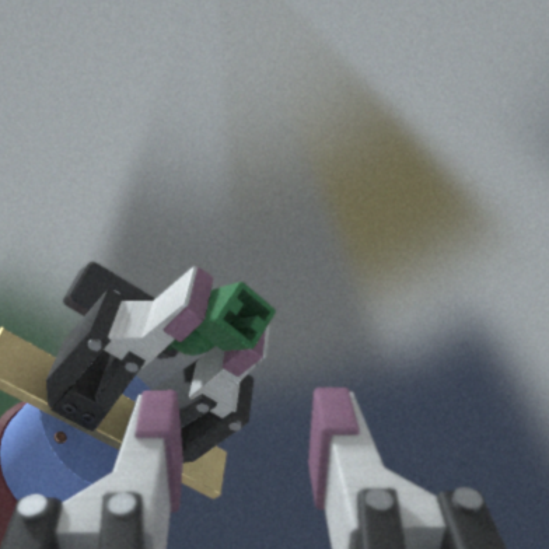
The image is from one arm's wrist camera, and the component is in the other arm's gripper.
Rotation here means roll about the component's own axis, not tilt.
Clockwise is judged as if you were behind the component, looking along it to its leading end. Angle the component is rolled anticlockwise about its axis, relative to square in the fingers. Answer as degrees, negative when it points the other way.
6.0
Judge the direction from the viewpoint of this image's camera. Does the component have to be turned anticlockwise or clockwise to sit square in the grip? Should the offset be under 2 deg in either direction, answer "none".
Anticlockwise
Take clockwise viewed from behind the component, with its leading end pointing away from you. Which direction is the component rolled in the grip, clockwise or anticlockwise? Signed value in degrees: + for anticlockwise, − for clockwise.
6.0
